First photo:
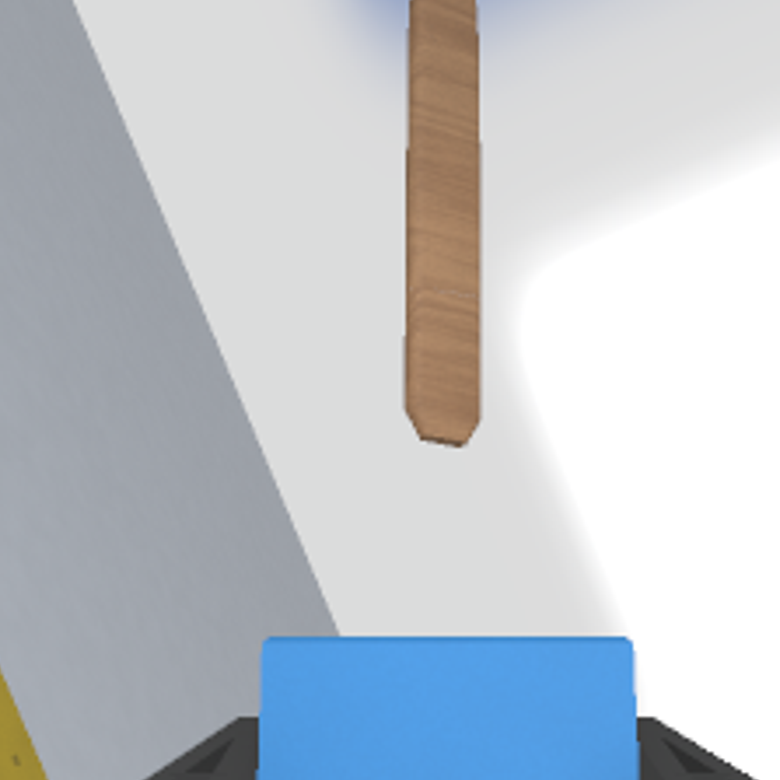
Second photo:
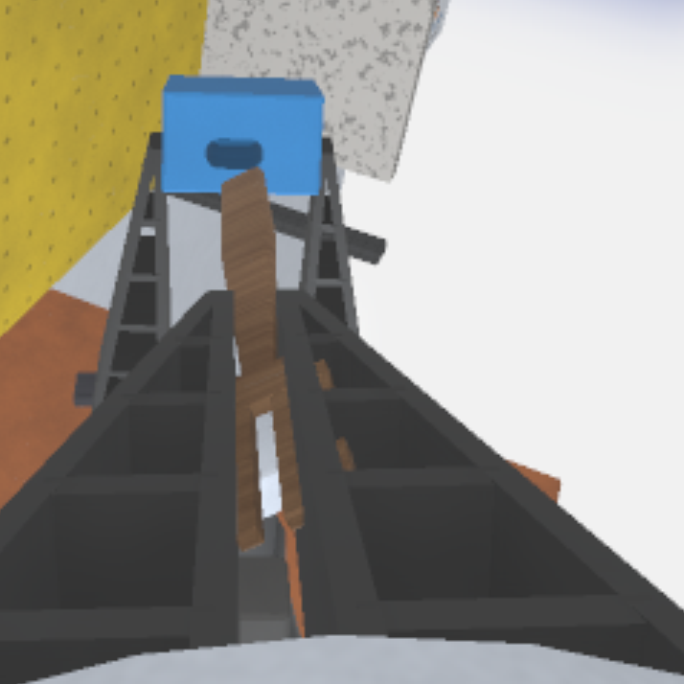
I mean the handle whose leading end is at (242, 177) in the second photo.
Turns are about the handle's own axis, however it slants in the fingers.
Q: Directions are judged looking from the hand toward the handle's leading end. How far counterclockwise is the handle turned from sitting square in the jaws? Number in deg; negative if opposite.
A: 24
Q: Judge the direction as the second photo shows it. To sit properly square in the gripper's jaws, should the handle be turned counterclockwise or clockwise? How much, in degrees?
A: 24° clockwise
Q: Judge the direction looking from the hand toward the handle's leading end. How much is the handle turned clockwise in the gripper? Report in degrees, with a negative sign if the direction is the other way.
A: -24
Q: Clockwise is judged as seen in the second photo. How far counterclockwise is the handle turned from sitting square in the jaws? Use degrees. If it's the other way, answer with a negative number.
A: 24
